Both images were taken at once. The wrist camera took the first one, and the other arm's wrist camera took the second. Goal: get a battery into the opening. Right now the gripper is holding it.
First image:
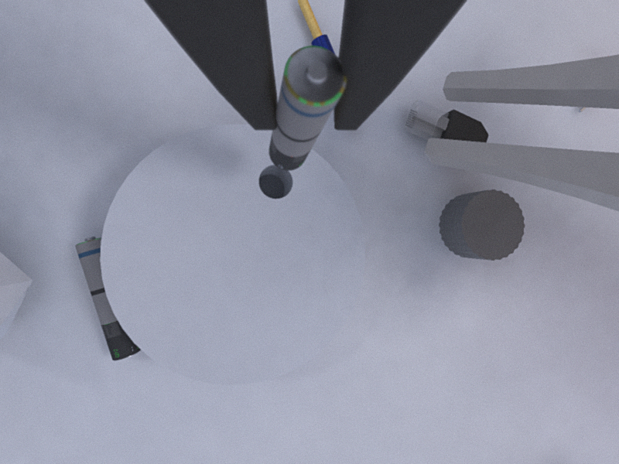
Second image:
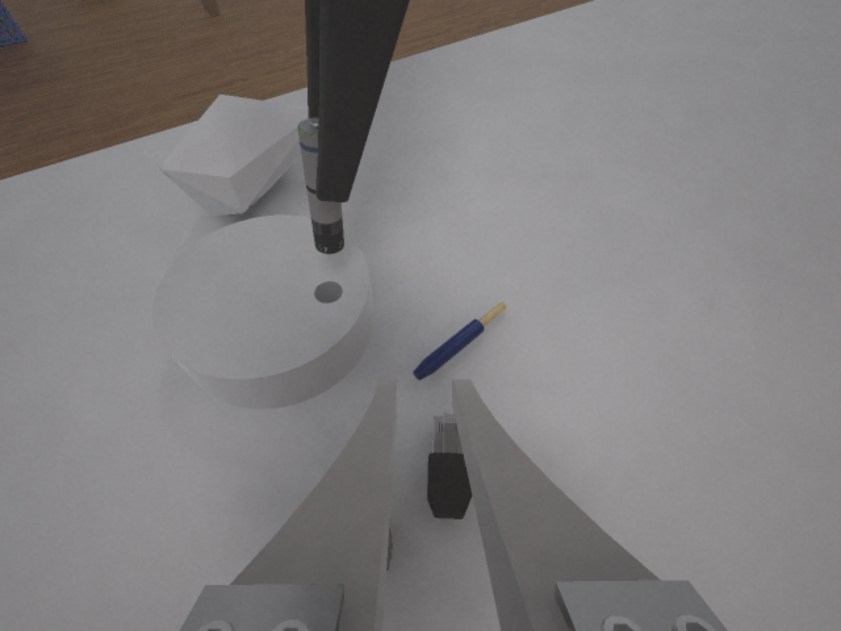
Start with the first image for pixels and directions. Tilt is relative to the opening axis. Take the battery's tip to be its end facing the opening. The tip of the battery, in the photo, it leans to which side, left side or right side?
right

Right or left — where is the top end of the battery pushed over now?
It is pushed over to the left.

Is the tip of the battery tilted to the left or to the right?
The tip is tilted to the right.

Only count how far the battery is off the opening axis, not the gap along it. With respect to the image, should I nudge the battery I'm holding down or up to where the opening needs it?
down

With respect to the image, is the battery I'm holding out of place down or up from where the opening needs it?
up

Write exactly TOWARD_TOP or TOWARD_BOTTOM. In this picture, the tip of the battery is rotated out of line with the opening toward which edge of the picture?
TOWARD_BOTTOM

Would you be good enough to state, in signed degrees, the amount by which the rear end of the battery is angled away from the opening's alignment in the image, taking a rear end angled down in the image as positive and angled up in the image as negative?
-5°

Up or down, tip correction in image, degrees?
Up 5°
